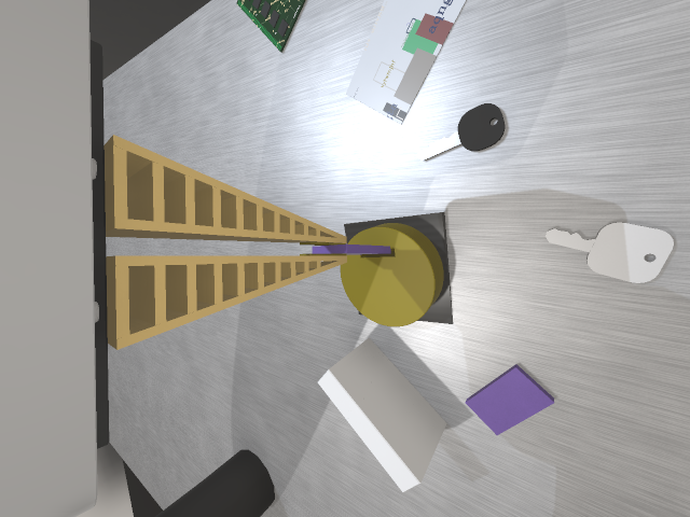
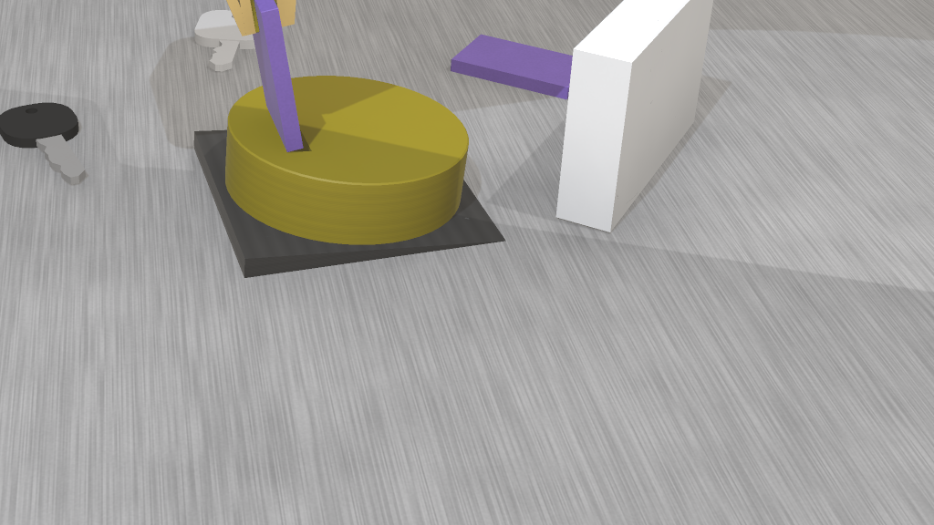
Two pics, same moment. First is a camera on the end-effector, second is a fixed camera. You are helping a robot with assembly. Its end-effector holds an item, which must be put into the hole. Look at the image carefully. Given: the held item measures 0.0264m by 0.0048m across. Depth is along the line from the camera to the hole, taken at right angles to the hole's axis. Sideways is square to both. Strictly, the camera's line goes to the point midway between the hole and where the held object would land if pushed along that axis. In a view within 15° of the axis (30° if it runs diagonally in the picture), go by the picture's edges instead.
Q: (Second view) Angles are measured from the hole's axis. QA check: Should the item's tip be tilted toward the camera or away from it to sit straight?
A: The tip should be tilted 8° toward the camera.

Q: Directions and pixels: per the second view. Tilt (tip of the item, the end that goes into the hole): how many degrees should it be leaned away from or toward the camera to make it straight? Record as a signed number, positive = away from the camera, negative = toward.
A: -8°

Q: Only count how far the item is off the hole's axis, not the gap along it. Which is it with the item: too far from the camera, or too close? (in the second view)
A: Too close to the camera, 1.6 mm.

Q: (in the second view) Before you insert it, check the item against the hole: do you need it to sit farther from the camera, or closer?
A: Farther

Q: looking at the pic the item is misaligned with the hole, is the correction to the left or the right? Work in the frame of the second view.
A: to the right

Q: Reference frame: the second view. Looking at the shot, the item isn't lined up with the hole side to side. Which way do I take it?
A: Right

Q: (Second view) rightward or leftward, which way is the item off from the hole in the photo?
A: leftward

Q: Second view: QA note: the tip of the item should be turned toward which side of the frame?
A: Left

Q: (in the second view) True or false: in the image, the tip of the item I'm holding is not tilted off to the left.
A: True
